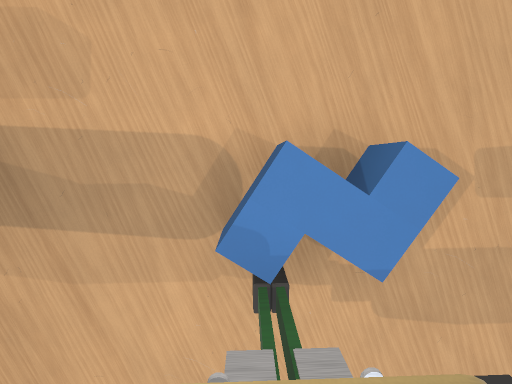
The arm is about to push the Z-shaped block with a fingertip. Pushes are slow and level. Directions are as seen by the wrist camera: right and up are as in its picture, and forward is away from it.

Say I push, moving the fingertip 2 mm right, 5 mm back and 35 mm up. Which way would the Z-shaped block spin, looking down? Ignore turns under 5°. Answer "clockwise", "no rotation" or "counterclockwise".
clockwise
